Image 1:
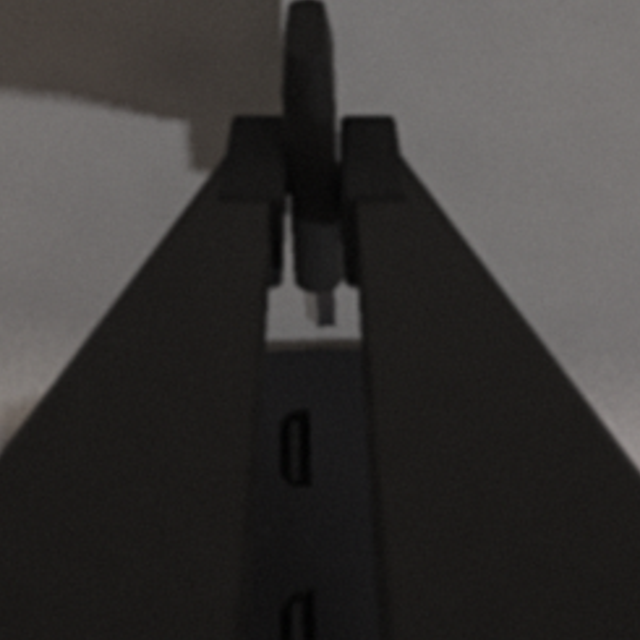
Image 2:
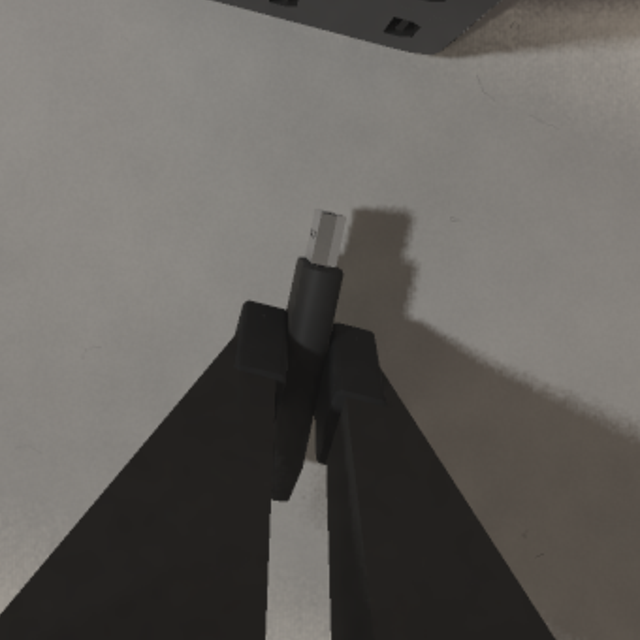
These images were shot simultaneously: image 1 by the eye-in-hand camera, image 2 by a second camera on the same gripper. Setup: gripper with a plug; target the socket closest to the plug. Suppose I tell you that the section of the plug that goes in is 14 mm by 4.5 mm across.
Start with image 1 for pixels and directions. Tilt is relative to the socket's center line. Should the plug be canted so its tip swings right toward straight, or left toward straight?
Left
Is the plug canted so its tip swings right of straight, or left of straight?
Right
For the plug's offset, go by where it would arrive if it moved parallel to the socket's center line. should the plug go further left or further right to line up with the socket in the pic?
further left
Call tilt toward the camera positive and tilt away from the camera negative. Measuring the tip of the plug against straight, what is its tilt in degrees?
+2°
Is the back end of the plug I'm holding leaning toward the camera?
No.
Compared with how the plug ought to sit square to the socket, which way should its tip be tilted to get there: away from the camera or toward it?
Away from the camera
